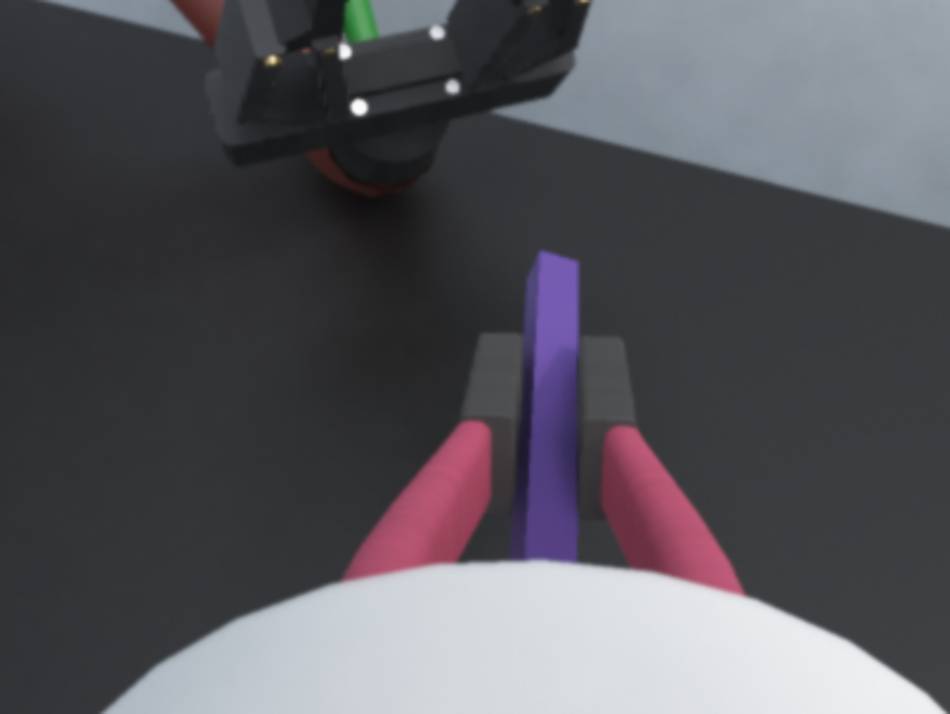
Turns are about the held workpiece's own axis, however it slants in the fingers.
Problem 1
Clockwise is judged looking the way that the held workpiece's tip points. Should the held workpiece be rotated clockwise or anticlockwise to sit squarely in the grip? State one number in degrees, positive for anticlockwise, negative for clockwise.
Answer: 18.6

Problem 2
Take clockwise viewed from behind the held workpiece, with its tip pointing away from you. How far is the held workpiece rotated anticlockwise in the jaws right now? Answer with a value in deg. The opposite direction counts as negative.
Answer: -18.6

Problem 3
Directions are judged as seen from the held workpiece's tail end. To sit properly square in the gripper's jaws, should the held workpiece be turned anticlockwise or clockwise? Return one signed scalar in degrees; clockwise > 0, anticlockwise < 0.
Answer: -18.6

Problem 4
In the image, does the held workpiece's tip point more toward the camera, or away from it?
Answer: away

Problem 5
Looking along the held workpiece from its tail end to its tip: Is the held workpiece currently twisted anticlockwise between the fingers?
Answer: no
